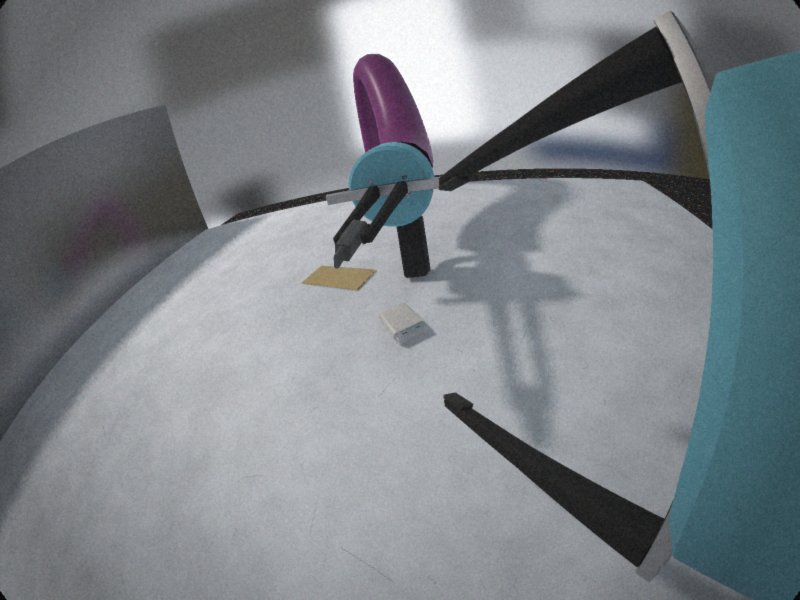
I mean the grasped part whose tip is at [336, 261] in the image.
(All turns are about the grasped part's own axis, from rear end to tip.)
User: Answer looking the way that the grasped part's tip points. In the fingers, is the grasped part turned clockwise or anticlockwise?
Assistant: anticlockwise

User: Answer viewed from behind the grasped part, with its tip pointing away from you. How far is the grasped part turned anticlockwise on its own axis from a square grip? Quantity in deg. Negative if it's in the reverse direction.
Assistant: 16.9
